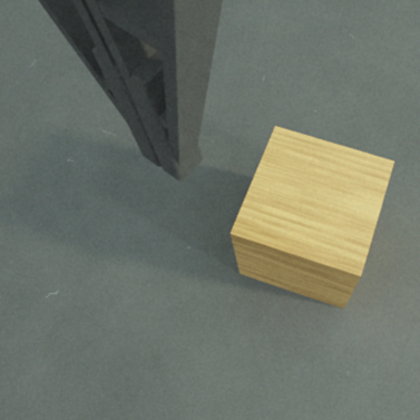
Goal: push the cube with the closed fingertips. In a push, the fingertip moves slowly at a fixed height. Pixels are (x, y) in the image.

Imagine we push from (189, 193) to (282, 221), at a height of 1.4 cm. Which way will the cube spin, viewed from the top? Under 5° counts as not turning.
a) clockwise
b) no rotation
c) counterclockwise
b
